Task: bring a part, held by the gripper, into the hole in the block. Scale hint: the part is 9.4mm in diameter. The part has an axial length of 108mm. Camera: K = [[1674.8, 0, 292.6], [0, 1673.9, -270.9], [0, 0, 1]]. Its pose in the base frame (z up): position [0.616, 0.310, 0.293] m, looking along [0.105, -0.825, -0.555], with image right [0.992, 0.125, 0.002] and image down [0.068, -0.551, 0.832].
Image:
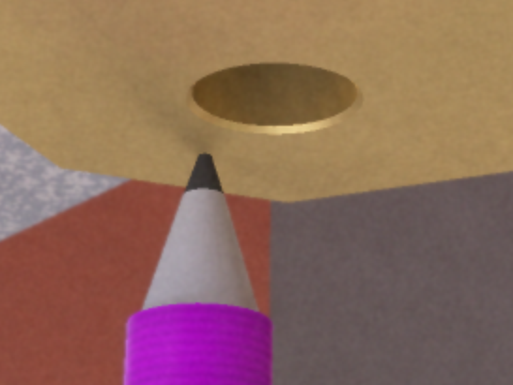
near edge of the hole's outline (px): (276, 65)
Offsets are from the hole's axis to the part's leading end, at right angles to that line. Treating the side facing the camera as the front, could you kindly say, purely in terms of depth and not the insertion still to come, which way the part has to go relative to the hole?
Toward the front
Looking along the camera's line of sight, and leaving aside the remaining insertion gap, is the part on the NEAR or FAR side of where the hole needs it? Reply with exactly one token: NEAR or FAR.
FAR
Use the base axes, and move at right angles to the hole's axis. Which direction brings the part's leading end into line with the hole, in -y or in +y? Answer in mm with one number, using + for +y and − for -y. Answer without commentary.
9.7
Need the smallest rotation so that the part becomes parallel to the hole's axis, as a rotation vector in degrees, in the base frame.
[0, 0, 0]
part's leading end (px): (204, 155)
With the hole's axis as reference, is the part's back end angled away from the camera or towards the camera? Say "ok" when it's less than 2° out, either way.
ok
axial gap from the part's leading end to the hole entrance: 0.1 mm
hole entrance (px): (274, 99)
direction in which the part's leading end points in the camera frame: [0.00, -0.81, 0.58]
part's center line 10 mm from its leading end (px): (200, 303)
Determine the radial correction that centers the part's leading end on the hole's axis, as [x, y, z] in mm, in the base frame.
[3.7, 9.7, -0.3]
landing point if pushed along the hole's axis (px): (205, 153)
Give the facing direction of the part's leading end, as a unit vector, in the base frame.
[0.00, -0.03, -1.00]
